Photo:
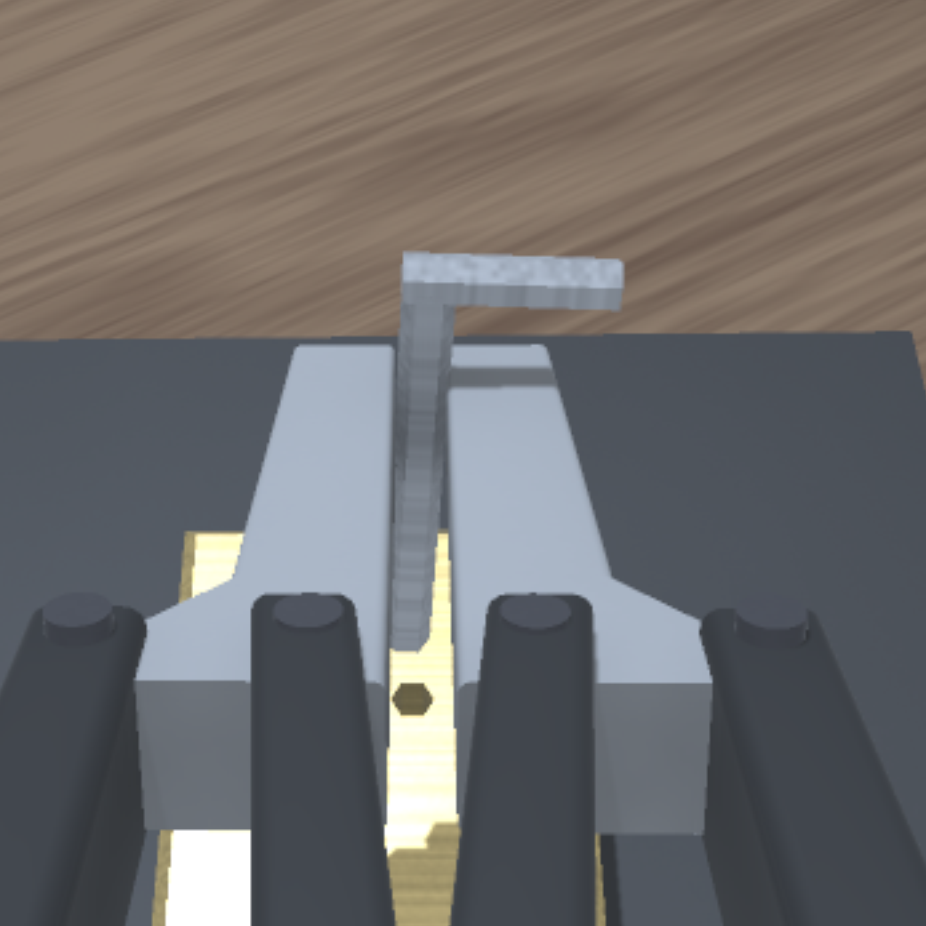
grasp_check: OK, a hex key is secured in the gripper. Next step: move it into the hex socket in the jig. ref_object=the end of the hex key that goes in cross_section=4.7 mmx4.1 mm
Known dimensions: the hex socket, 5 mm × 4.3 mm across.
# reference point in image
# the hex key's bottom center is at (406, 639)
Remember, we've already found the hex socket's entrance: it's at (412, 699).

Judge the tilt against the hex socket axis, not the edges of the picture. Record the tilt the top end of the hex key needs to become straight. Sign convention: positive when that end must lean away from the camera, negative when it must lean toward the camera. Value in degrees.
-8.6°
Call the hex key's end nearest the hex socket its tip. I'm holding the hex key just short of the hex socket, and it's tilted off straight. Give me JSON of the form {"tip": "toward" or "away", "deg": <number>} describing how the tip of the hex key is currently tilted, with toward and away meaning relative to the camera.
{"tip": "toward", "deg": 8.6}
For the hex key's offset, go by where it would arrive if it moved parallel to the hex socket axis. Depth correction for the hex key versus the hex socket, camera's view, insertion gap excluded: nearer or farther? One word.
farther
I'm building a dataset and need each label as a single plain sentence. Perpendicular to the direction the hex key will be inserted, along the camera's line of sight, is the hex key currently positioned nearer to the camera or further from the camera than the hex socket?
It is positioned nearer to the camera.
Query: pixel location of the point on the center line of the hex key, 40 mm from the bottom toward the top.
(426, 329)
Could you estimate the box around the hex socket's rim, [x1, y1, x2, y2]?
[391, 682, 433, 716]
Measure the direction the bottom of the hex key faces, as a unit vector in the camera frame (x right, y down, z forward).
[-0.02, 0.76, 0.65]
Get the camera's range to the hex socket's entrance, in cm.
22.3 cm
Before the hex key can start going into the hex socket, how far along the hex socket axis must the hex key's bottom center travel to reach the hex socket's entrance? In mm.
26 mm
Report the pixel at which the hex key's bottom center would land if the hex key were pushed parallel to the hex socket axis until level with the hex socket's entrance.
(408, 766)
